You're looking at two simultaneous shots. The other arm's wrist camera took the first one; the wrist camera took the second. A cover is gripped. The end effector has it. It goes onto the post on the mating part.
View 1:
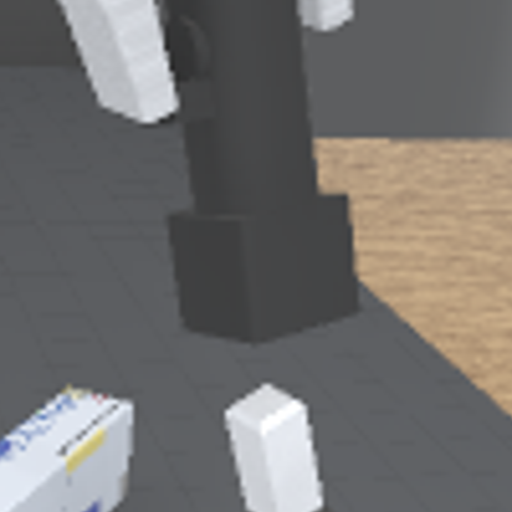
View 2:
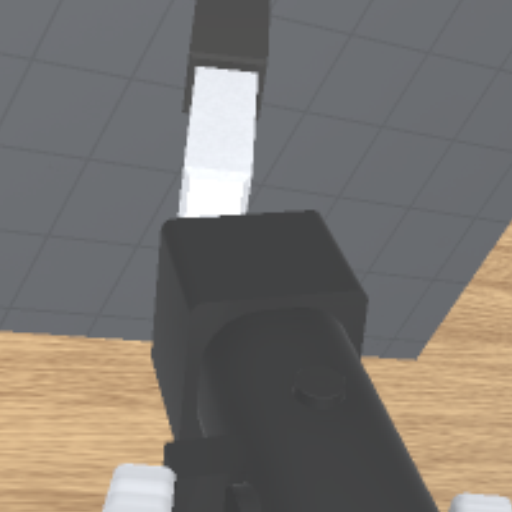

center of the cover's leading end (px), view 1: [269, 321]
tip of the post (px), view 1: [263, 403]
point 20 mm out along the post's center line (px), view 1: [241, 295]
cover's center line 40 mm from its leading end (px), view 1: [236, 44]
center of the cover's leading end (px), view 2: [236, 286]
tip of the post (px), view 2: [214, 200]
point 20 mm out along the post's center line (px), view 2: [203, 321]
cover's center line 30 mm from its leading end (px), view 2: [305, 453]
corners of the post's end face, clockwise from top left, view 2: [190, 178], [243, 183], [237, 222], [185, 217]
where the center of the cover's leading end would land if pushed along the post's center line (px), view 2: [241, 207]
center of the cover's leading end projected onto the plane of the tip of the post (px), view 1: [283, 393]
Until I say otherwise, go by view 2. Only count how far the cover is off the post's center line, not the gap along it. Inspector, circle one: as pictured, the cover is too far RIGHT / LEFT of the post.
Right
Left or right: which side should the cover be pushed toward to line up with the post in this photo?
left
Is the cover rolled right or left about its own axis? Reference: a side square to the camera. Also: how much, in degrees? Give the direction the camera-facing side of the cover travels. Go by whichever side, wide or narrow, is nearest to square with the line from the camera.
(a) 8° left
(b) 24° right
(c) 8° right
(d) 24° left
b
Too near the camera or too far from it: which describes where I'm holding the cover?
Too far from it.
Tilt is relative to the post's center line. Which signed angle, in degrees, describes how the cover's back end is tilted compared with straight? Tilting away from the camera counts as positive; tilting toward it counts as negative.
-14°
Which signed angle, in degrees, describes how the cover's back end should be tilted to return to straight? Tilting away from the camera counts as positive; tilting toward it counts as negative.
+14°
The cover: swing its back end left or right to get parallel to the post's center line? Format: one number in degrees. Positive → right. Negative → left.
-15
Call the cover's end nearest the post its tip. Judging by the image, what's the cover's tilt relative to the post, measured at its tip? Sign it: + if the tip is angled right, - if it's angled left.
-15°
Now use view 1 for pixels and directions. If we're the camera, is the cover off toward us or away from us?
away from us
